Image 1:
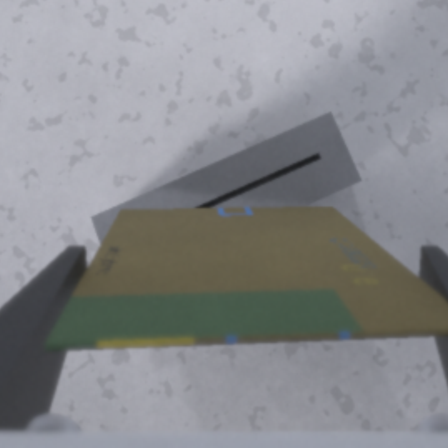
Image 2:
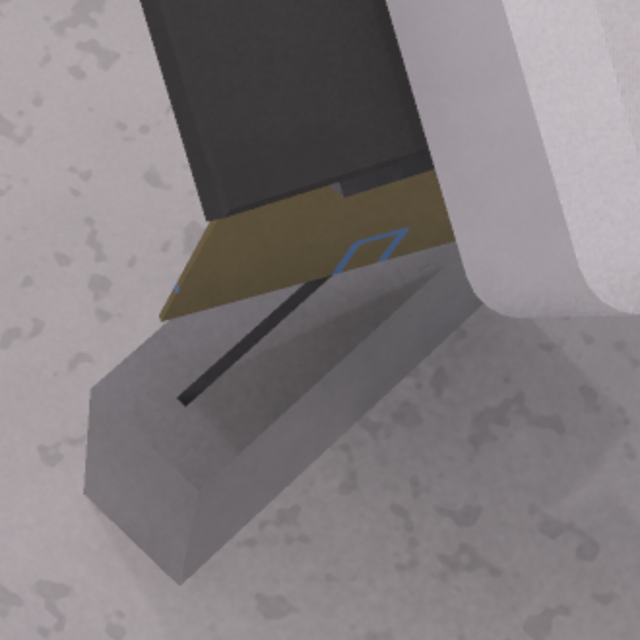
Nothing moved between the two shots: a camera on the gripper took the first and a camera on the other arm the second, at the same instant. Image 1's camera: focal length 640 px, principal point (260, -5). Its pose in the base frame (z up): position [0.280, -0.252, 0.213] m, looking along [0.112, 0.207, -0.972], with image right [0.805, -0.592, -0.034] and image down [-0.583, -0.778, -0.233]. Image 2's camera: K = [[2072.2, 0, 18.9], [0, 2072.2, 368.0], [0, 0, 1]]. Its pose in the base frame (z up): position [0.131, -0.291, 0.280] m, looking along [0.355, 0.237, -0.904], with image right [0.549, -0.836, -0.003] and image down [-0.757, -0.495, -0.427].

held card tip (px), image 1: (228, 209)
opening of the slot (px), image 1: (225, 197)
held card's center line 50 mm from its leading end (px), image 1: (245, 261)
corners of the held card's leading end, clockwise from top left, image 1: (126, 209), (326, 206), (326, 209), (126, 212)
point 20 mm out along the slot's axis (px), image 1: (217, 204)
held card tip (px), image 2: (347, 267)
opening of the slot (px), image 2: (326, 272)
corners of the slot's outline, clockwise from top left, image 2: (179, 395), (455, 148), (465, 156), (189, 404)
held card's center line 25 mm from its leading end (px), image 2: (412, 177)
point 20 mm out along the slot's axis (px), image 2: (347, 196)
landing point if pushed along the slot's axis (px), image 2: (342, 285)
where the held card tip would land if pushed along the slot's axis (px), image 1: (229, 207)
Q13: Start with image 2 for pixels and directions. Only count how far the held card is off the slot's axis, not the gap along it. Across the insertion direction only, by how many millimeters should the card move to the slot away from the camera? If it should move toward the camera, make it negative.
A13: +1 mm
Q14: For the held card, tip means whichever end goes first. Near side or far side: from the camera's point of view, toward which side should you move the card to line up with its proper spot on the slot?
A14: Far side
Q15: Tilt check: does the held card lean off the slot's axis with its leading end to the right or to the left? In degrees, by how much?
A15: left, 10°
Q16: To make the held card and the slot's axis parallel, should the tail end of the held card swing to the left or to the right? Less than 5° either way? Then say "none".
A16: left
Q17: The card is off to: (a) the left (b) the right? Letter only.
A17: b
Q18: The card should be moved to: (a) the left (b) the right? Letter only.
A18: a
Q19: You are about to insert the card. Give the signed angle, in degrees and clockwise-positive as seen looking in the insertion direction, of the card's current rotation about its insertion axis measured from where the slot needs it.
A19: +23°
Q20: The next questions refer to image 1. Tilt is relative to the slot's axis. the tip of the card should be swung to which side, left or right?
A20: right
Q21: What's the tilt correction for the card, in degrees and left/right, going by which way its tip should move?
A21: 8° right
